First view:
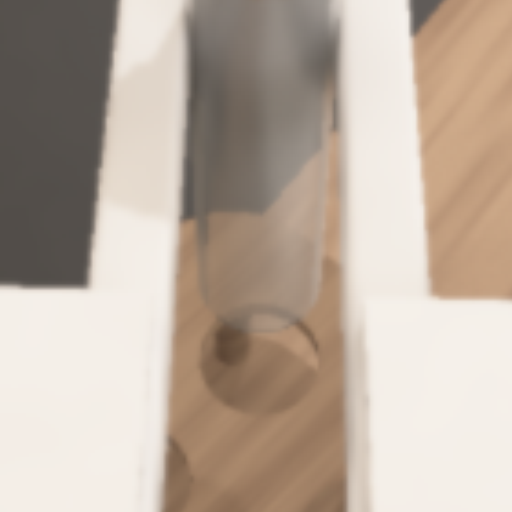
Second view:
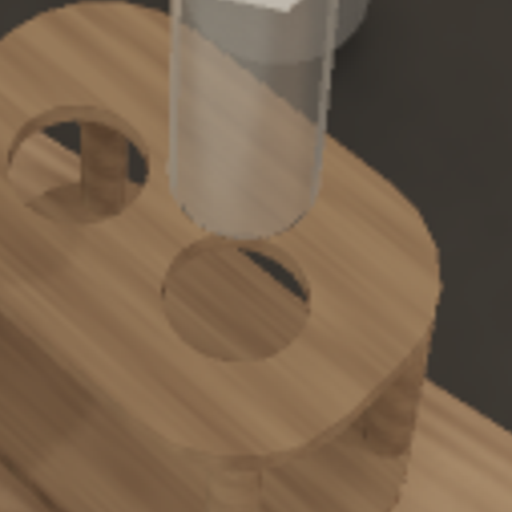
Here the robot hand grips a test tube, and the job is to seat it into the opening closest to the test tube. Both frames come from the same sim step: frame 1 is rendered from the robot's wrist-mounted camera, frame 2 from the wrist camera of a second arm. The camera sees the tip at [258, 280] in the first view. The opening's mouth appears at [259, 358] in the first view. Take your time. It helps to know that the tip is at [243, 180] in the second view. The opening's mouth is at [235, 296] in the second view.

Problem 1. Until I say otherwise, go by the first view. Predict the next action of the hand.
It's lined up and straight, so push it straight in.

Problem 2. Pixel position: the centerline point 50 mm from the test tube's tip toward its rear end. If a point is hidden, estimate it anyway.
[263, 21]

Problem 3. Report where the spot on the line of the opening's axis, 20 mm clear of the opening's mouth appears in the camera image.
[260, 278]

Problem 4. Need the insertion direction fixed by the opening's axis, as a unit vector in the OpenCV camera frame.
[0.03, 0.60, 0.80]

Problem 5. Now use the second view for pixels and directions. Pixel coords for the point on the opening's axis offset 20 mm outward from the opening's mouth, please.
[244, 179]

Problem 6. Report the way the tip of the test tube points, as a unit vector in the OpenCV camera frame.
[0.09, 0.63, 0.77]

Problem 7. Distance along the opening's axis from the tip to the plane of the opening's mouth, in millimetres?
19.4 mm

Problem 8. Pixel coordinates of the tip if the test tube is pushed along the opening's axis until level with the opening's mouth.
[235, 294]

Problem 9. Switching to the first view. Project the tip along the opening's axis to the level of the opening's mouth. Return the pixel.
[257, 358]

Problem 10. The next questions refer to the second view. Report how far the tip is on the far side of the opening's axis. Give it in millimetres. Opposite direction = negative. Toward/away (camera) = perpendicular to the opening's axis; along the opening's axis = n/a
+0.2
